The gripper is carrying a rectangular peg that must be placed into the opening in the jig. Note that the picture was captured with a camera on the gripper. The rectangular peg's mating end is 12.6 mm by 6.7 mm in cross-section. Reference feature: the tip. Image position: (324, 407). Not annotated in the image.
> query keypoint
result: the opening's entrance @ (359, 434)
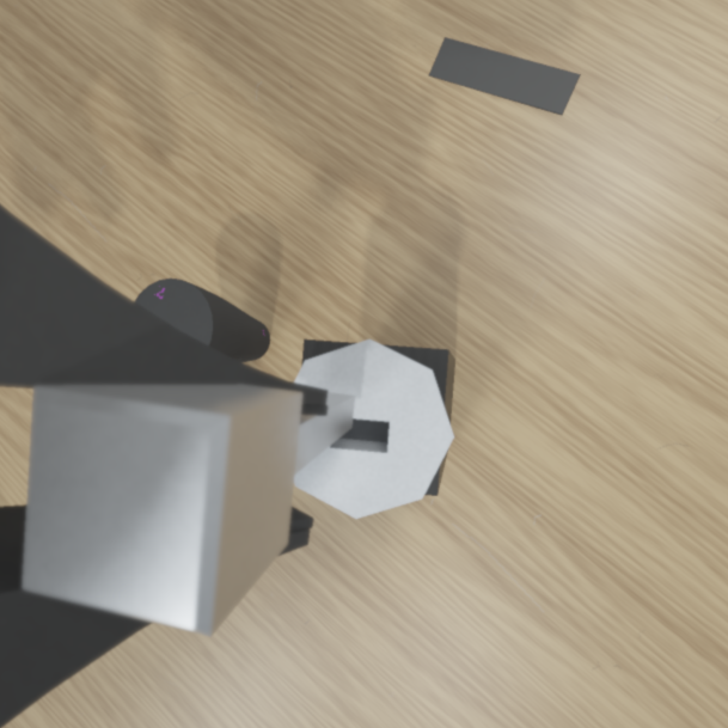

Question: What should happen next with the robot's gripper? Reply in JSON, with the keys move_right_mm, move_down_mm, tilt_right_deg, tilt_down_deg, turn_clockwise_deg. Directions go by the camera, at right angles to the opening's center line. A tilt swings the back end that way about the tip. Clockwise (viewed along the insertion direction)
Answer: {"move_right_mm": 6.9, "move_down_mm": 6.7, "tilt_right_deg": 7, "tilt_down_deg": -3, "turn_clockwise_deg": -2}

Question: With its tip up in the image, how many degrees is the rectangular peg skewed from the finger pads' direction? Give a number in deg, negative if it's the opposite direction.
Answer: 5
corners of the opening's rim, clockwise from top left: (332, 416), (389, 421), (387, 453), (329, 448)
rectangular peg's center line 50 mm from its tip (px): (193, 472)
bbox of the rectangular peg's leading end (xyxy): [294, 387, 355, 427]
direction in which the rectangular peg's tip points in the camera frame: [0.19, -0.05, 0.98]
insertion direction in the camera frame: [0.08, 0.00, 1.00]

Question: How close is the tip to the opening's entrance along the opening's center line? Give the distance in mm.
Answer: Hard to tell when looking along the axis: probably 0 to 9 mm. A look from the side would help.
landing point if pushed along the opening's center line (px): (329, 404)
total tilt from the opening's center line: 7°
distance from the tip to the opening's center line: 10 mm
